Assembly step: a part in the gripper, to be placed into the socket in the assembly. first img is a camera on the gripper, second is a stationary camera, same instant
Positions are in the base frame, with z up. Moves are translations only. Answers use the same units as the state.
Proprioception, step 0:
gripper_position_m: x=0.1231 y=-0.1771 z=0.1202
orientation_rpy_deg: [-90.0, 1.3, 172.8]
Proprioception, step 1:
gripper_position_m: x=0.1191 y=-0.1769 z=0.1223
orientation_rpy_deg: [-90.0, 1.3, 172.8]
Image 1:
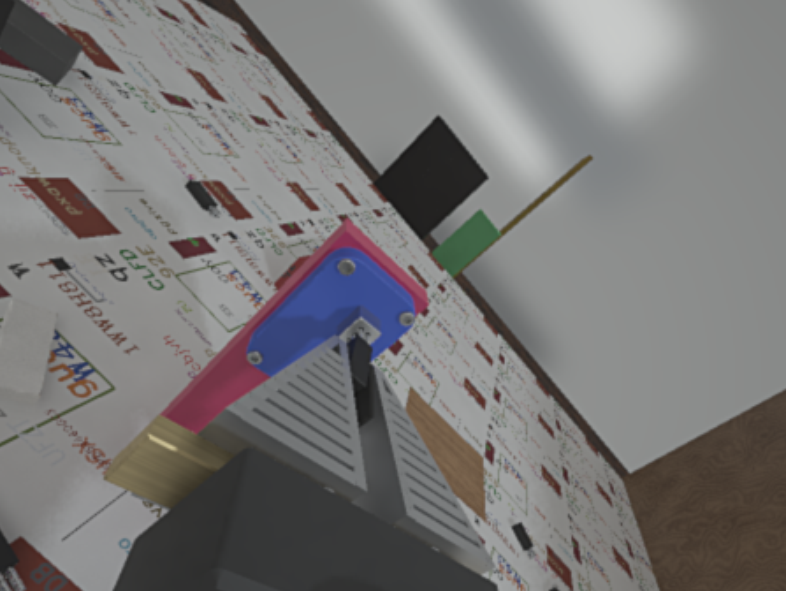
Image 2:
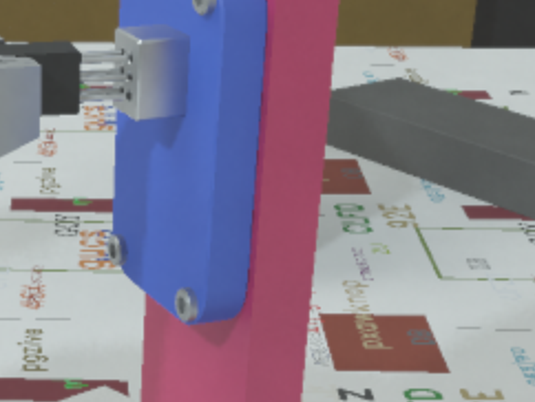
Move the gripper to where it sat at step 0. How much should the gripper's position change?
x=0.0040 y=-0.0002 z=-0.0021
